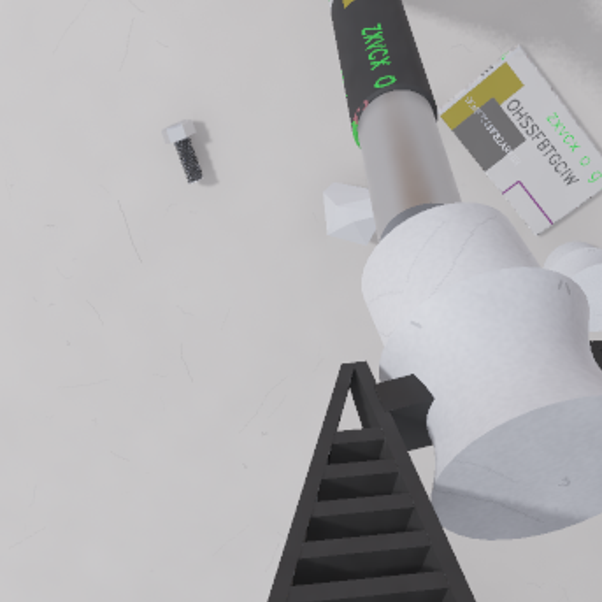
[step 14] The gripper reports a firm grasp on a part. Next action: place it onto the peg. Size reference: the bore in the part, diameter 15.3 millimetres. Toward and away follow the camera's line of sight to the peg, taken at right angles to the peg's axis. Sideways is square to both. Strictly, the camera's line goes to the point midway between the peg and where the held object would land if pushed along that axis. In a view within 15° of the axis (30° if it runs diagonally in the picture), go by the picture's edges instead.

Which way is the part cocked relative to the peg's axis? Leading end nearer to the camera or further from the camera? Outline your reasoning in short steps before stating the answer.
Leading end at (437, 266)
30 mm back along its center line: (517, 415)
If it were straight, that would be at (476, 414)
The difference has a component of 12.5 px further from the camera
At about 5.05 px/mm, that's 12.5 / 5.05 = 2.5 mm
Its back end leans asin(2.5 / 30) = 5° that way, so its leading end points nearer to the camera
Answer: nearer
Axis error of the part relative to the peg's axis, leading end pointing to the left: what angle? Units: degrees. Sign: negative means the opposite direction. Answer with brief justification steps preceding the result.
Leading end at (437, 266)
30 mm back along its center line: (517, 415)
If it were straight, that would be at (476, 414)
The difference has a component of 40.1 px to the right
At about 8.53 px/mm, that's 40.1 / 8.53 = 4.7 mm
Its back end leans asin(4.7 / 30) = 9° that way, so its leading end points to the left
Answer: 9
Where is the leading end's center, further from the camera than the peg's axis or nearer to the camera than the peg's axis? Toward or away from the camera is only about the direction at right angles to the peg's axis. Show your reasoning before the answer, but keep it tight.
Leading end at (437, 266), peg at (424, 240)
Gap along the axis ≈ 10.3 mm
Pushed straight on, it lands at (427, 226)
Its miss has a component of 12.4 px nearer to the camera
Scale that way ≈ 4.91 px/mm
Offset = 12.4 / 4.91 = 2.5 mm
Answer: nearer
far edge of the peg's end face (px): (432, 272)
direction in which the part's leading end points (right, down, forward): [-0.10, -0.73, 0.67]
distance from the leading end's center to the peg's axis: 2.7 mm
